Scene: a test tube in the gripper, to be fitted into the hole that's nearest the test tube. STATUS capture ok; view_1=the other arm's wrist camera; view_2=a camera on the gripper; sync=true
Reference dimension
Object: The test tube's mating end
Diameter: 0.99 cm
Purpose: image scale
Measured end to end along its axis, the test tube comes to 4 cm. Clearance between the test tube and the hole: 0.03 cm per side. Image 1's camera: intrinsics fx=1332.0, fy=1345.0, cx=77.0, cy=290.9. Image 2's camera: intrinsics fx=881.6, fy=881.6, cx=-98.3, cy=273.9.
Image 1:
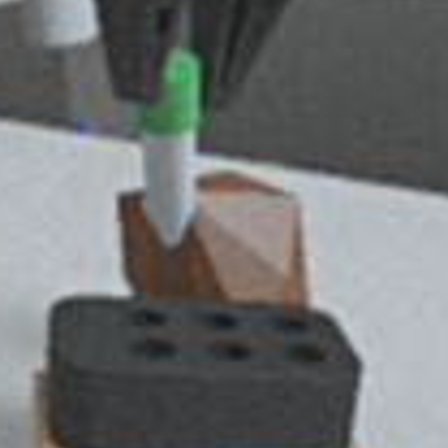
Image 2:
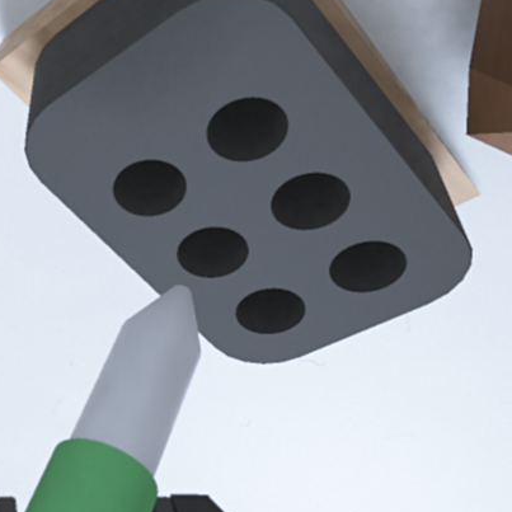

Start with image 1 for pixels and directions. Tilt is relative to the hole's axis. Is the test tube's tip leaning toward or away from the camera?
It's leaning away from the camera.

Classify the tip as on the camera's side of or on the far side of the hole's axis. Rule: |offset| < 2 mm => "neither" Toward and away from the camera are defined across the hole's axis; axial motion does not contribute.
Far side

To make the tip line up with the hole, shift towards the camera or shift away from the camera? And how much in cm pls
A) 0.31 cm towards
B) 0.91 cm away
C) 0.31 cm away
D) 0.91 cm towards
A

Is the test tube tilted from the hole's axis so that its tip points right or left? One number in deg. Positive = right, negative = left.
6

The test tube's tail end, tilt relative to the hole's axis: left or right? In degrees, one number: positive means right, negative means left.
-6

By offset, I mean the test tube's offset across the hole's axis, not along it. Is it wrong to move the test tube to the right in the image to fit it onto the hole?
Yes

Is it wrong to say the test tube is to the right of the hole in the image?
No

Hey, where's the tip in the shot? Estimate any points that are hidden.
(170, 242)

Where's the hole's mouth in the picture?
(152, 347)

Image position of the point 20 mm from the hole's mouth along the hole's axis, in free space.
(161, 255)

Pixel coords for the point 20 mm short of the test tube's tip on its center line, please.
(168, 158)

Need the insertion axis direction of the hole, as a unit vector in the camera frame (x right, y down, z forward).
[-0.07, 0.93, 0.36]

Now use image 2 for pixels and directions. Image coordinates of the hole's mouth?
(149, 188)

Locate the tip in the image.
(181, 292)

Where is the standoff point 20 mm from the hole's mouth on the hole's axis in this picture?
(152, 282)

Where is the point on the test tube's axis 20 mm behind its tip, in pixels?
(129, 413)

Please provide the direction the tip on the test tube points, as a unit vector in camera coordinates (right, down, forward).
[0.47, -0.68, 0.56]

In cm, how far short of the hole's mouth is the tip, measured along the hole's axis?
2.17 cm

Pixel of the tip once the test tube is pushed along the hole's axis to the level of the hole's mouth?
(174, 187)

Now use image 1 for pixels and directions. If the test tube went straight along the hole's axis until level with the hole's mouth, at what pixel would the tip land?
(160, 342)

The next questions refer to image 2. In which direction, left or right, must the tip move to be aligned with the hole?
Left

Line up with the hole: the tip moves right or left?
Left
